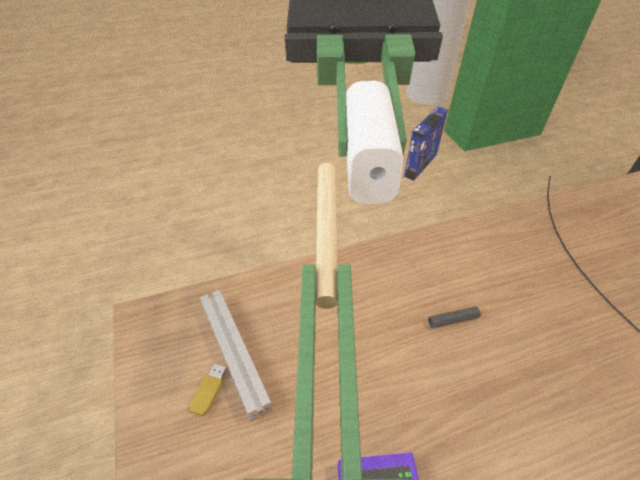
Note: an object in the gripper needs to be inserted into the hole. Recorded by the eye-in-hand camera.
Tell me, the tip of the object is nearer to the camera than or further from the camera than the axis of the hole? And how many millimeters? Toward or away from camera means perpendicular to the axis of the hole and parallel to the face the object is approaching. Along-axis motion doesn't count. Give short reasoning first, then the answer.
Tip at (326, 169), hole at (377, 173)
Gap along the axis ≈ 1.8 mm
Pushed straight in, it lands at (326, 167)
Its miss has a component of 10.9 px nearer to the camera
Scale that way ≈ 1.86 px/mm
Offset = 10.9 / 1.86 = 5.9 mm
Answer: 5.9 mm nearer

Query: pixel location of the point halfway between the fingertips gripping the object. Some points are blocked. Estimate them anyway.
(326, 272)

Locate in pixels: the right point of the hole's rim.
(386, 173)

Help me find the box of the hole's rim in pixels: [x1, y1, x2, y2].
[369, 166, 386, 180]

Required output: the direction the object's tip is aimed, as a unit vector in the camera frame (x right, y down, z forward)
[0.01, -0.73, 0.68]
